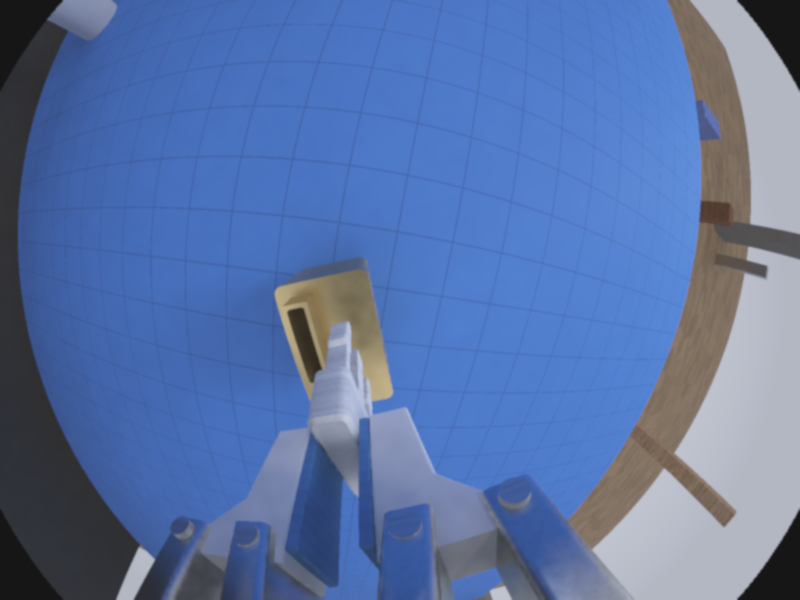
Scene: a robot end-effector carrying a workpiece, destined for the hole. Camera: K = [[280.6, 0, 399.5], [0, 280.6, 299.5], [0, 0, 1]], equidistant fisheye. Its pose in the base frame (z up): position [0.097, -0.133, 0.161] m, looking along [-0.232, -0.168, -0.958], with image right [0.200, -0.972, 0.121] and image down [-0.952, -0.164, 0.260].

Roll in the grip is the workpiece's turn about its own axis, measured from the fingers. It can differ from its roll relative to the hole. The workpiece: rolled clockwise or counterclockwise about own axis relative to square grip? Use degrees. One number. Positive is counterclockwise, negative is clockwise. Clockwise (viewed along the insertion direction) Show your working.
Across its tip, its midline runs from [343, 358] to [359, 354]
Square in the fingers, that would run from [343, 358] to [359, 354]
So it's rolled about 0°
So: 0

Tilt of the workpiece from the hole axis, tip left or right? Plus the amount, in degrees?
left, 4°

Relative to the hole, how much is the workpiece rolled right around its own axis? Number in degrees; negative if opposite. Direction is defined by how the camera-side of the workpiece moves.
-3

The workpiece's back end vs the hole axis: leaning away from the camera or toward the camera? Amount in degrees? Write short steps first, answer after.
If it were straight, the workpiece would be seen about 27° from end-on
It's seen about 34° from end-on
Its back end leans 34 - 27 = 7° away from the camera, so its tip points toward the camera
So: away, 7°

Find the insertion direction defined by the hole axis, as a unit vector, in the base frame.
[0.00, 0.00, -1.00]

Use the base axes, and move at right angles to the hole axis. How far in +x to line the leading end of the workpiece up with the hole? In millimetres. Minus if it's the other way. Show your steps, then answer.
Move right ≈ -17.5 mm, along [-0.12, -0.99, 0.00]
Move away from the camera ≈ 4.9 mm, along [-0.99, 0.12, 0.00]
x: -17.5 × -0.12 + 4.9 × -0.99 = -2.8 mm
So: -2.8

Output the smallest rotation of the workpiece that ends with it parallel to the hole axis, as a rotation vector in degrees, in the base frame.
[-3, 7, 0]

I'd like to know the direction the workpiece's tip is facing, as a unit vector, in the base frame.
[0.12, 0.05, -0.99]

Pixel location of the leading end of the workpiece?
[351, 356]

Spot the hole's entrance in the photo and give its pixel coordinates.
[306, 347]

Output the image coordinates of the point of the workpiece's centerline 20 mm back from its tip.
[351, 392]

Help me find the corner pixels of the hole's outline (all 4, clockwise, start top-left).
[286, 310], [303, 306], [326, 381], [310, 383]

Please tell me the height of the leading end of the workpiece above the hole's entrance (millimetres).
6.7 mm

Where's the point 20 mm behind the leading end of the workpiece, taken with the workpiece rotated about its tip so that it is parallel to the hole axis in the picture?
[349, 385]

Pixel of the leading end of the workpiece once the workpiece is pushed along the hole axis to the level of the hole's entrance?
[352, 348]
